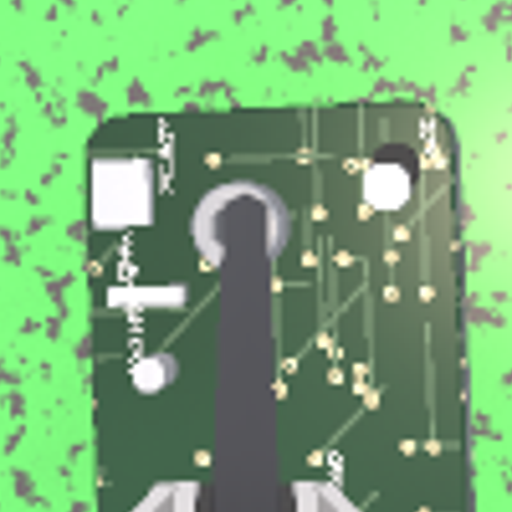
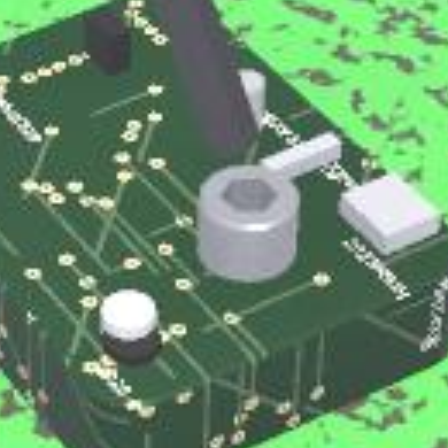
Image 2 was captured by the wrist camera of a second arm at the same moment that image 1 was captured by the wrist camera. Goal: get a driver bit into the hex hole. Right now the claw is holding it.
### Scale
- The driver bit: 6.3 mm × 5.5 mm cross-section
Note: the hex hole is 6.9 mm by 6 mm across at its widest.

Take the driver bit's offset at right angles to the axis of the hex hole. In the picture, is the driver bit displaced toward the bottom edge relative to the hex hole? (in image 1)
No
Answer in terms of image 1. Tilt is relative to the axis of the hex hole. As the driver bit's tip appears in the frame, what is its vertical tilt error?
Tip tilted up
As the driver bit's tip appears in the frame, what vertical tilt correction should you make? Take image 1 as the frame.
Tip tilted down
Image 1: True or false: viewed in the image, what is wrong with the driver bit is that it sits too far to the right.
True
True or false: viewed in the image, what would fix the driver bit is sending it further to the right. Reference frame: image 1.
False
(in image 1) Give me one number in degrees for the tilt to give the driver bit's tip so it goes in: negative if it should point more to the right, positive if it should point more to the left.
-11°
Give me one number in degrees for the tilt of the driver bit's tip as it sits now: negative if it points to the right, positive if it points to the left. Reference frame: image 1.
+11°
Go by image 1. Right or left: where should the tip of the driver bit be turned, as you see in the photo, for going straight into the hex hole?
right
